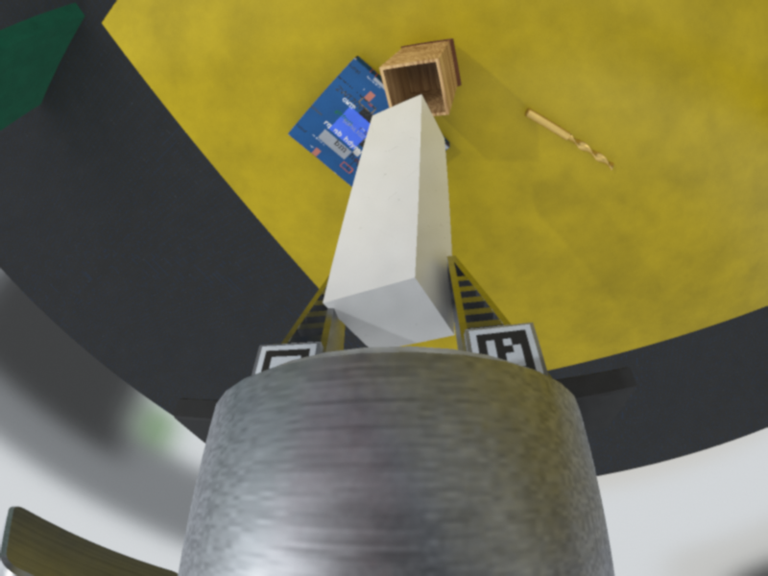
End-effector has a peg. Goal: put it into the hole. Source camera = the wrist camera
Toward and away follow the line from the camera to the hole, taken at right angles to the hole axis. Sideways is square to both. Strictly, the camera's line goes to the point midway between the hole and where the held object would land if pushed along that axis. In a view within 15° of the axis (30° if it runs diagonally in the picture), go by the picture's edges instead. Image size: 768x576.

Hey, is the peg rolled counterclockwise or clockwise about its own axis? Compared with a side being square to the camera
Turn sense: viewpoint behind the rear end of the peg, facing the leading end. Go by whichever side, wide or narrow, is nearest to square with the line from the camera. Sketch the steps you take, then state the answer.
Across its leading end, its midline runs from (385, 136) to (433, 116)
Square to the camera, that would run from (382, 124) to (435, 129)
So it's rolled about 31° counterclockwise
=> Counterclockwise
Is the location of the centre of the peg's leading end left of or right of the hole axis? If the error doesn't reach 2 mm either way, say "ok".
Right
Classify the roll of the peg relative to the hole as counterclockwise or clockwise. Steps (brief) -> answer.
Across its leading end, its midline runs from (385, 136) to (433, 116)
Matched to the hole, that would run from (383, 131) to (435, 122)
So it's rolled about 14° counterclockwise
=> Counterclockwise
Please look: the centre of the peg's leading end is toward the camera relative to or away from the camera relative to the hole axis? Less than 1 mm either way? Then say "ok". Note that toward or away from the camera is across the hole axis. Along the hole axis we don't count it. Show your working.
Leading end at (409, 126), hole at (414, 90)
Gap along the axis ≈ 33.1 mm
Pushed straight in, it lands at (419, 106)
Its miss has a component of 12.1 px away from the camera
Scale that way ≈ 1.54 px/mm
Offset = 12.1 / 1.54 = 7.9 mm
=> Away
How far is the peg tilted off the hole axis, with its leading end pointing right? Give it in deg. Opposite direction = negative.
-9
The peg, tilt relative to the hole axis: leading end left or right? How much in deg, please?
Left, 9°
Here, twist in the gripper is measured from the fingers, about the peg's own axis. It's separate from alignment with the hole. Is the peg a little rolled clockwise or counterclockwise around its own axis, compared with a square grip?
Counterclockwise
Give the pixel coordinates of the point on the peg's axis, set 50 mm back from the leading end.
(404, 179)
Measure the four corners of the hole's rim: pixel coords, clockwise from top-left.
(382, 70), (435, 61), (445, 112), (394, 117)
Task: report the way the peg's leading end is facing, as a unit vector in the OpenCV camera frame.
[0.10, -0.76, 0.64]
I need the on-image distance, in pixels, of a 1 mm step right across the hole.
1.7
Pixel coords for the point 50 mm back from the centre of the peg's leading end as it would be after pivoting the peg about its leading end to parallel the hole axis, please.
(386, 171)
